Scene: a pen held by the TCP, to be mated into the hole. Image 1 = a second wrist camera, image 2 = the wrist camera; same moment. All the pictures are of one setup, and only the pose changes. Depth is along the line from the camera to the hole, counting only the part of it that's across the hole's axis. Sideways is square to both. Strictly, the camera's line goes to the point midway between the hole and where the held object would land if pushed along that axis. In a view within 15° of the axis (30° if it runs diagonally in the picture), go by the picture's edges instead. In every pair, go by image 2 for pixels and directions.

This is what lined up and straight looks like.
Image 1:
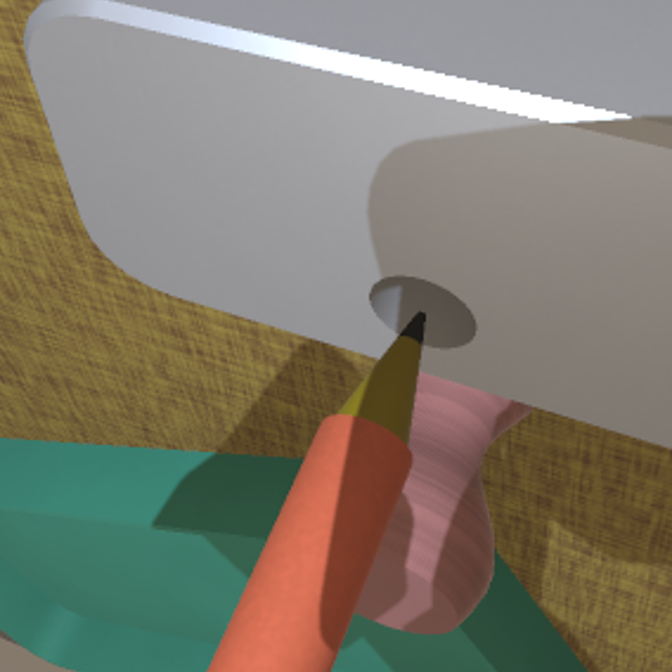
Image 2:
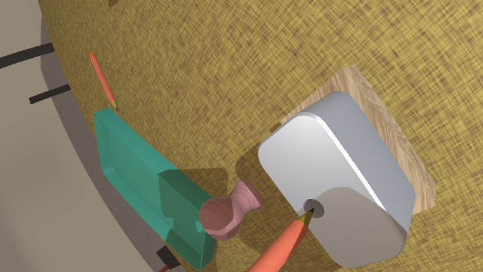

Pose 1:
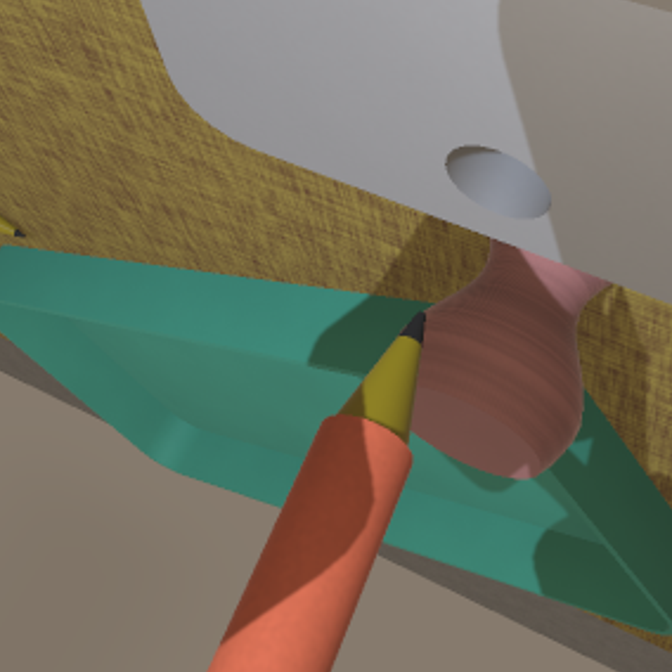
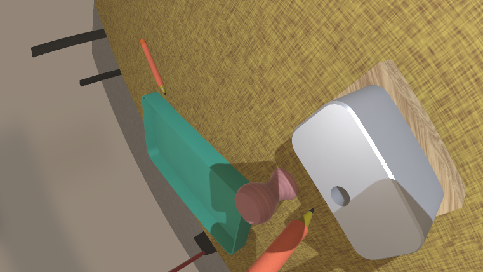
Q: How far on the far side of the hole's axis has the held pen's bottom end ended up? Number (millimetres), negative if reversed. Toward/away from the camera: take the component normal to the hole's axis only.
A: 6.1
